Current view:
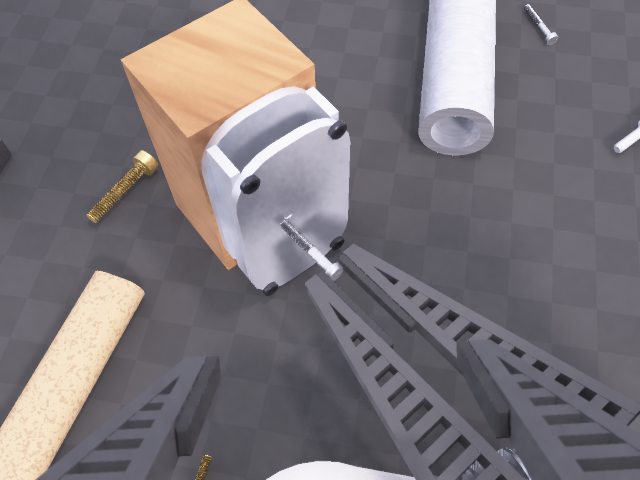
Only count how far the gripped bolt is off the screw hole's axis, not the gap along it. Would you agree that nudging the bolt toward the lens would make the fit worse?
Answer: Yes

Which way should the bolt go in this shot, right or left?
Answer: It should go right.

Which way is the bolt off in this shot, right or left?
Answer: It's off to the left.

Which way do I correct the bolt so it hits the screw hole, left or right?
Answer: right

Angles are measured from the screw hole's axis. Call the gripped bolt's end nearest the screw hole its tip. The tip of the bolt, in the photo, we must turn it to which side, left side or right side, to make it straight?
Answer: right

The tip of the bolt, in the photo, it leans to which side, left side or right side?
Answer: left
